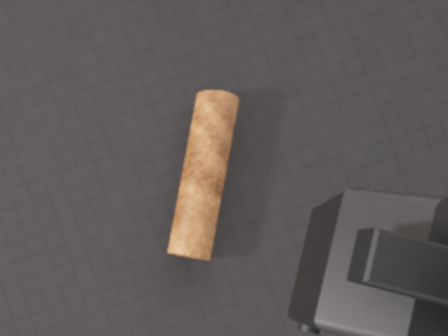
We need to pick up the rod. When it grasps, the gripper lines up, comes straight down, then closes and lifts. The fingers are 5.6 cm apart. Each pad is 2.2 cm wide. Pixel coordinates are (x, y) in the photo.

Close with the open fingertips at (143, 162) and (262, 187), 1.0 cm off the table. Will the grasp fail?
No
